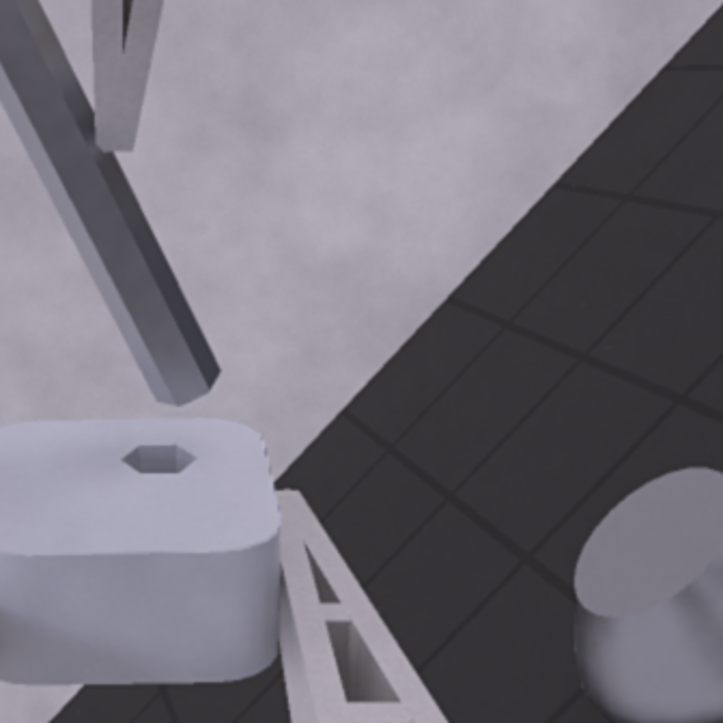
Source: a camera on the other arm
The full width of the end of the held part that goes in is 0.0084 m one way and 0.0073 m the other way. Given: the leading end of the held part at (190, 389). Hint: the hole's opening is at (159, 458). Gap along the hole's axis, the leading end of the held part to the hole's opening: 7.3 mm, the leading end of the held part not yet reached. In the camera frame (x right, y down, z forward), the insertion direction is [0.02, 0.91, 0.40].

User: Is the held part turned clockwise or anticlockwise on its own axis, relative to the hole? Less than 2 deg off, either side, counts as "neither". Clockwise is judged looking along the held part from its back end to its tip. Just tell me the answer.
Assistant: Anticlockwise
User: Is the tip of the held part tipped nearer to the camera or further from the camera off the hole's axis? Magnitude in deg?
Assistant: Further, 4 deg
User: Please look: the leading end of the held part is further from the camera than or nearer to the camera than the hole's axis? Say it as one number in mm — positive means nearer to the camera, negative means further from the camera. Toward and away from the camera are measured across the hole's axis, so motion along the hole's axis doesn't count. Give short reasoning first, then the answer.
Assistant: Tip at (190, 389), hole at (159, 458)
Gap along the axis ≈ 7.3 mm
Pushed straight in, it lands at (190, 446)
Its miss has a component of 12.1 px further from the camera
Scale that way ≈ 3.57 px/mm
Offset = 12.1 / 3.57 = 3.4 mm
Final answer: -3.4
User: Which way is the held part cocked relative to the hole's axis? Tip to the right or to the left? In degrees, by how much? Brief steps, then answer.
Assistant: Tip at (190, 389)
30 mm back along its center line: (76, 164)
If it were straight, that would be at (191, 133)
The difference has a component of 114.8 px to the left
At about 9.23 px/mm, that's 114.8 / 9.23 = 12.4 mm
Its back end leans asin(12.4 / 30) = 24° that way, so its tip points to the right
Final answer: Right, 24 deg
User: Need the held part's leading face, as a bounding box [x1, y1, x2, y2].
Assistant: [164, 373, 217, 406]
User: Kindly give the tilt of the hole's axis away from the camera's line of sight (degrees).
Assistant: 65 deg
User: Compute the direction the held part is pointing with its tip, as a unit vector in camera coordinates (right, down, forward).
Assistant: [0.44, 0.80, 0.41]
